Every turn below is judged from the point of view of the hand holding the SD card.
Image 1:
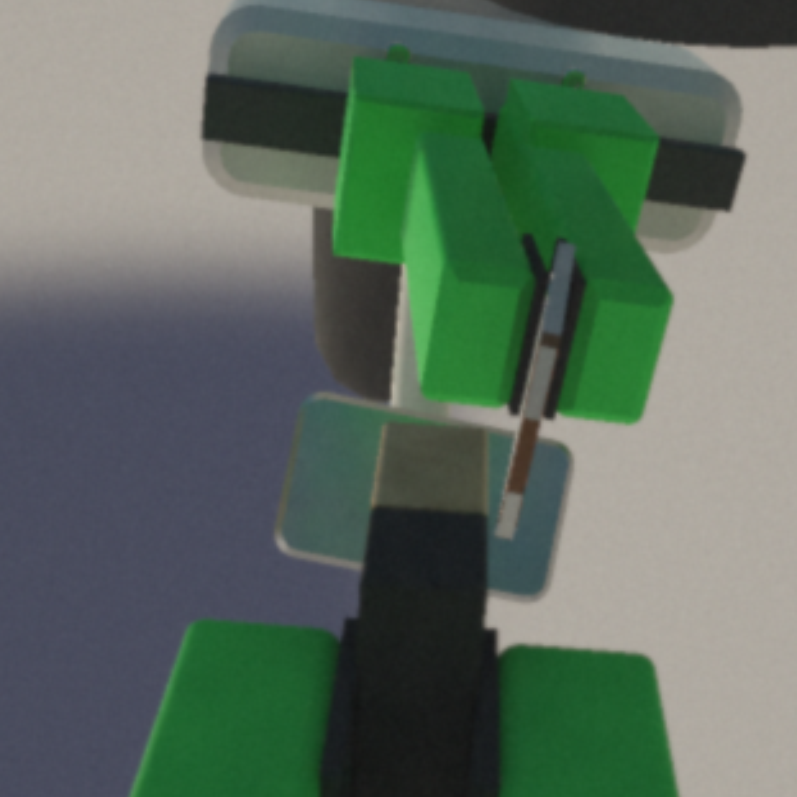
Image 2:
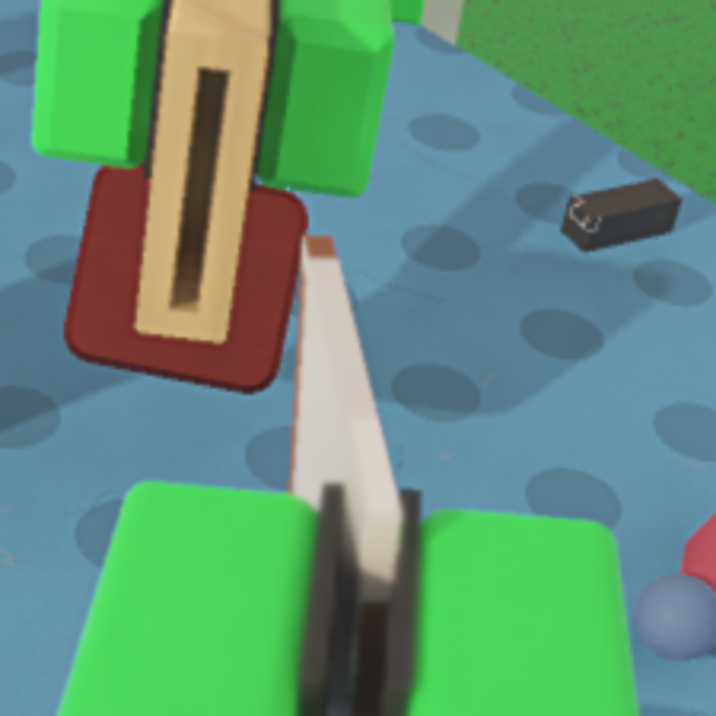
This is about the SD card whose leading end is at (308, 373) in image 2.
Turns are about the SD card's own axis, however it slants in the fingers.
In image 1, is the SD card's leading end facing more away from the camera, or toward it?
toward
